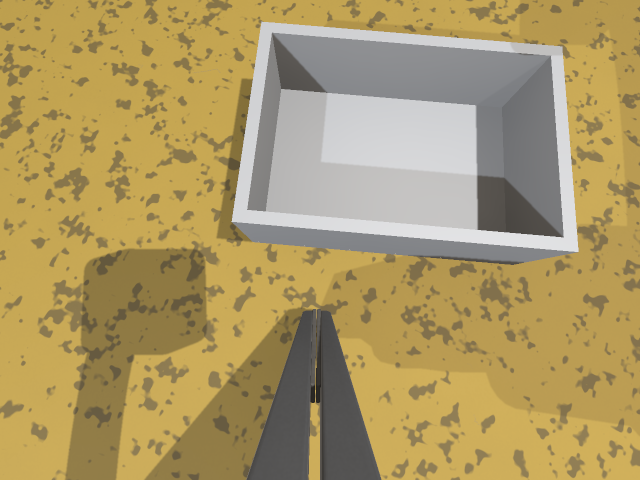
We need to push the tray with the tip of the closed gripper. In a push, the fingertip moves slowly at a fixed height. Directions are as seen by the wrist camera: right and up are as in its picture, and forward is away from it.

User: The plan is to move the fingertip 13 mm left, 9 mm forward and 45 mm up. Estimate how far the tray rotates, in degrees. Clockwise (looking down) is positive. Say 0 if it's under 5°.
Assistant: 18
